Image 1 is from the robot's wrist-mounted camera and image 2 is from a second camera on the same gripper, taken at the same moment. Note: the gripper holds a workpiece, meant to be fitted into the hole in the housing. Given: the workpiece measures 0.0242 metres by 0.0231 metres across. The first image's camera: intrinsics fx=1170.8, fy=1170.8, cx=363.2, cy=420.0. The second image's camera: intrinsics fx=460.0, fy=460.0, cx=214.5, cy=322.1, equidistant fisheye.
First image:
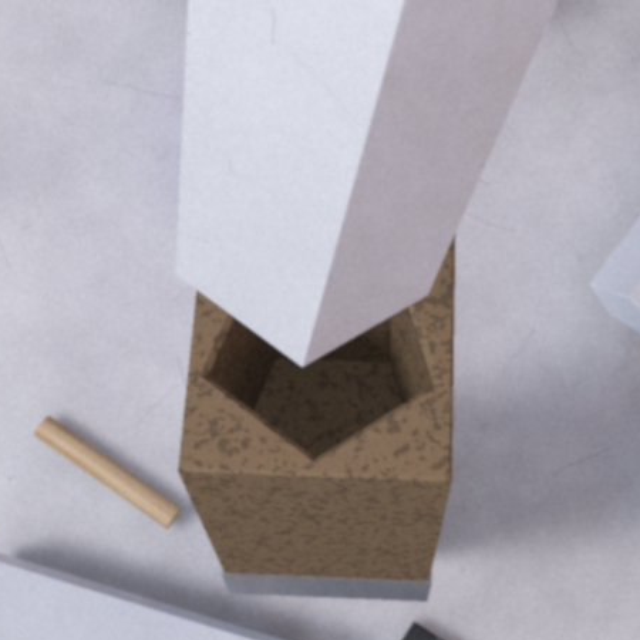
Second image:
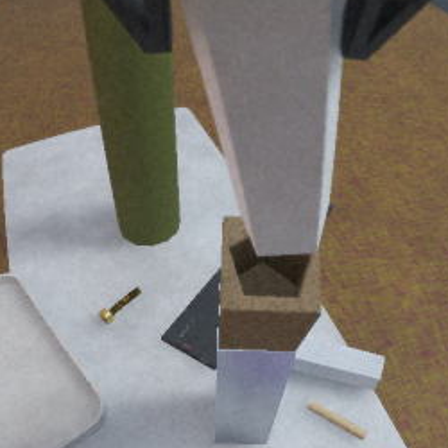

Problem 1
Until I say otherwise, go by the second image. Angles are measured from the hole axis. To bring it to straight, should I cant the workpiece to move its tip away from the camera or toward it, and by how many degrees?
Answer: Tip toward the camera, 5°
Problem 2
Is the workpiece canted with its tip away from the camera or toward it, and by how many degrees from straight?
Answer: Tip away from the camera, 5°
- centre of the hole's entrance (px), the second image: [271, 262]
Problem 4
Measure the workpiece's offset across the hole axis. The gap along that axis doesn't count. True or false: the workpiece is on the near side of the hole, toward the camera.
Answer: False
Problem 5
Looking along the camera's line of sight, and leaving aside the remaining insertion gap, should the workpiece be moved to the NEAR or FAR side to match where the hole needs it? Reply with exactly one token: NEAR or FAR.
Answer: NEAR
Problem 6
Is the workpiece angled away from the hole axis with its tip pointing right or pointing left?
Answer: right
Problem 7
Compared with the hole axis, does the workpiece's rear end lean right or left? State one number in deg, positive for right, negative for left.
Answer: -8
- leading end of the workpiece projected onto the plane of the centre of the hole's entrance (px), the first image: [313, 354]
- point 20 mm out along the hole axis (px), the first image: [315, 261]
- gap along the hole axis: 24 mm
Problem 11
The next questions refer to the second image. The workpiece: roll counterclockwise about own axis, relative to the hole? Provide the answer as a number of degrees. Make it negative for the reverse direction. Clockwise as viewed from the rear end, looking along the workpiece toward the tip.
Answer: 2
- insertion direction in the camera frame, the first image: [0.00, 0.36, 0.93]
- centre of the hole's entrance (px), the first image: [322, 344]
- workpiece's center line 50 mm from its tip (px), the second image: [273, 87]
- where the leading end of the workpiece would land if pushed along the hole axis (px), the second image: [274, 258]
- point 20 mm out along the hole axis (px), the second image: [279, 231]
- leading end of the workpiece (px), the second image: [284, 219]
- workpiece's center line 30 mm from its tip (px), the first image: [353, 38]
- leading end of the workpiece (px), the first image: [304, 251]
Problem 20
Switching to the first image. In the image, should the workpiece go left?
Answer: No
